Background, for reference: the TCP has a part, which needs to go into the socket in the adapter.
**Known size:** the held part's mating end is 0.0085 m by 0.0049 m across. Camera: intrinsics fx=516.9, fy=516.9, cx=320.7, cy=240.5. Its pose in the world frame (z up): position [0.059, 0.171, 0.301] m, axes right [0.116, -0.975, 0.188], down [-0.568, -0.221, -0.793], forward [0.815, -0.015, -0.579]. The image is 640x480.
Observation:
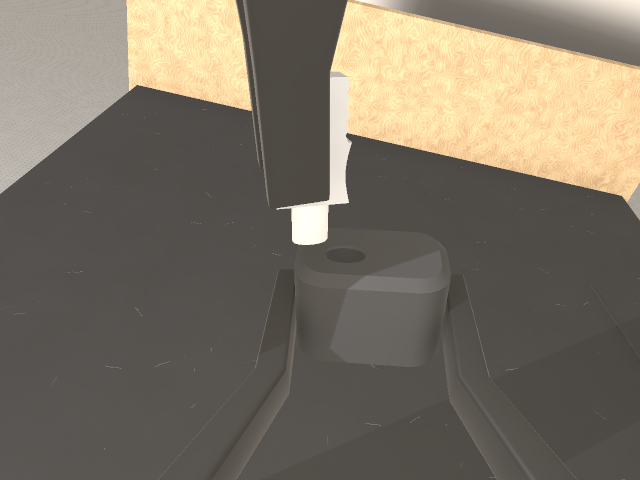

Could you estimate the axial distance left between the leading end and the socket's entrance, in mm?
5 mm

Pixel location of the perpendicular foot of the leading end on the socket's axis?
(345, 236)

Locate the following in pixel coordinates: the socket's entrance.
(345, 254)

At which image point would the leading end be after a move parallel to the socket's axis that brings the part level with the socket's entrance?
(310, 257)

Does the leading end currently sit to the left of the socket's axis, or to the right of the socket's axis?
left

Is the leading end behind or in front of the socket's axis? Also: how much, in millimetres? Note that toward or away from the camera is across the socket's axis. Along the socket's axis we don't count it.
in front, 1 mm

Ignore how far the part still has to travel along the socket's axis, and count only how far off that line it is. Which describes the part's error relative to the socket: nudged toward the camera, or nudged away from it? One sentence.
It's nudged toward the camera.

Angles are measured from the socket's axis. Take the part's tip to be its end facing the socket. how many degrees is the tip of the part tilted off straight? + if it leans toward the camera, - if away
+8°

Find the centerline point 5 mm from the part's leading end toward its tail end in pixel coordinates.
(310, 220)

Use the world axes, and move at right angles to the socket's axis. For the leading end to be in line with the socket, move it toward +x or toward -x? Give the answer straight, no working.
+x

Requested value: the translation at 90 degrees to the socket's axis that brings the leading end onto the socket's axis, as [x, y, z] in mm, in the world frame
[2.2, -8.1, 1.6]

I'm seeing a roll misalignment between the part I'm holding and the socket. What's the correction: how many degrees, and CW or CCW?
20° CW

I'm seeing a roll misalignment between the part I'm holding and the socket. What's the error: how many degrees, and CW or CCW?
20° CCW

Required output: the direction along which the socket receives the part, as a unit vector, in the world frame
[0.00, -0.19, -0.98]

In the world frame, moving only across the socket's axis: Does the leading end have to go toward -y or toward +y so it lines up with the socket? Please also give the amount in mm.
-y, 8 mm

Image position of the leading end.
(309, 240)

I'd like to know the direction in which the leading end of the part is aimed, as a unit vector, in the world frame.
[-0.13, -0.19, -0.97]

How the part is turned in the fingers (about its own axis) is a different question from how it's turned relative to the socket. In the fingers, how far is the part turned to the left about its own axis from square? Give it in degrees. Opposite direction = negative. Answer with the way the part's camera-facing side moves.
-2

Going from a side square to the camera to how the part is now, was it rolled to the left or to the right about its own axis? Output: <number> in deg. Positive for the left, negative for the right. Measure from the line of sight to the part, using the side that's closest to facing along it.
-14
